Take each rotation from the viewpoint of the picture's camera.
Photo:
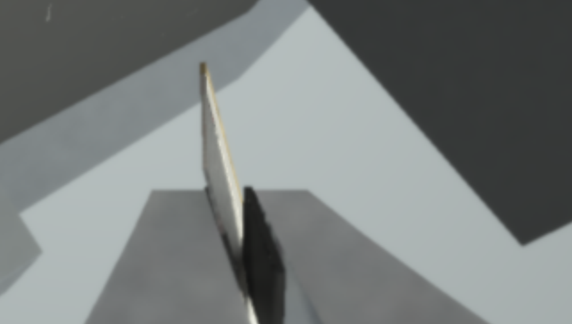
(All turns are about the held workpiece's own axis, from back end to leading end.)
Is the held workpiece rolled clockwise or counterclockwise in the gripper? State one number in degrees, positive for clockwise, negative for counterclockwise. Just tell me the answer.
-16
